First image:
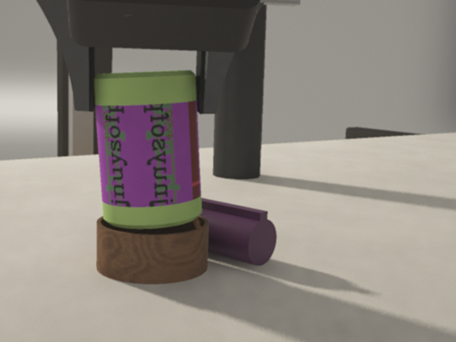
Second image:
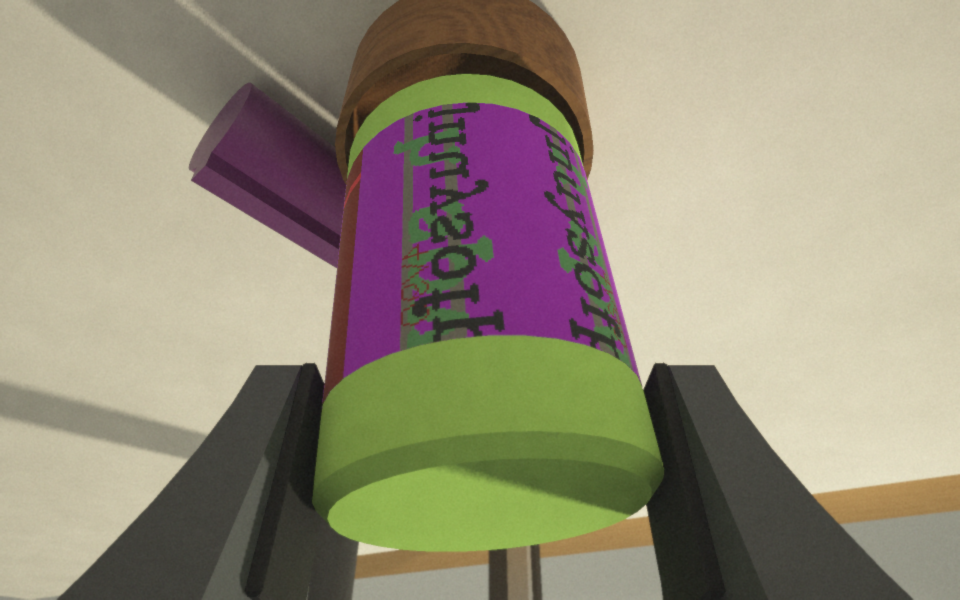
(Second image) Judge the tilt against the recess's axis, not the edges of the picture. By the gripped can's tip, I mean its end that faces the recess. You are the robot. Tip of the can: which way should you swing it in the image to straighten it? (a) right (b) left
a
